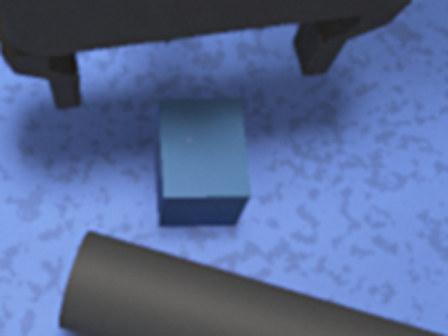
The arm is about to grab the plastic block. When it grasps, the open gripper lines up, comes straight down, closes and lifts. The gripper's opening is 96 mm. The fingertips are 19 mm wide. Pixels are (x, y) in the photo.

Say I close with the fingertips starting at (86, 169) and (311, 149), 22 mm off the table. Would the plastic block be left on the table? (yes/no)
no
